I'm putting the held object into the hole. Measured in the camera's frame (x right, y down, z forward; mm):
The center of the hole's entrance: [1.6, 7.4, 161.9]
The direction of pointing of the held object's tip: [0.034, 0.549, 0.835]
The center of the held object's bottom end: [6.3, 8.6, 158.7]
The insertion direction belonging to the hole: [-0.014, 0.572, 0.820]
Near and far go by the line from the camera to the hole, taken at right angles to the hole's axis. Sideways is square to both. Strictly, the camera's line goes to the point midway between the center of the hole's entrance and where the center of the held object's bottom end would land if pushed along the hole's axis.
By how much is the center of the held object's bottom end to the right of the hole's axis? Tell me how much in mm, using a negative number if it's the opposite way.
+4.9
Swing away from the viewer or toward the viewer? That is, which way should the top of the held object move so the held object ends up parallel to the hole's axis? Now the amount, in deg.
Away, 2°
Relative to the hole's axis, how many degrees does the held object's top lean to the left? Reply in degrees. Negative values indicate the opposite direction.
+3
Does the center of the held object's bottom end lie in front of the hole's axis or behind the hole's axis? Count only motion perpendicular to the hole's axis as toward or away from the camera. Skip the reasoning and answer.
In front
